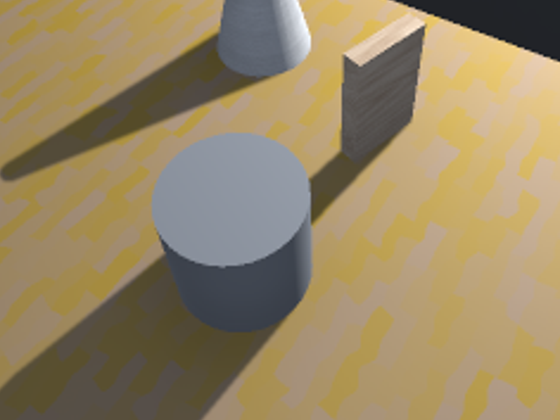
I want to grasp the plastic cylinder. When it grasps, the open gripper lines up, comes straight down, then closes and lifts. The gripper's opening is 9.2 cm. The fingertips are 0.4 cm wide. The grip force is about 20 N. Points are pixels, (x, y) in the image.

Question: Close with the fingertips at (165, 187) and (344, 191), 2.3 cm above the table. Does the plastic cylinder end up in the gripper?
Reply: No.
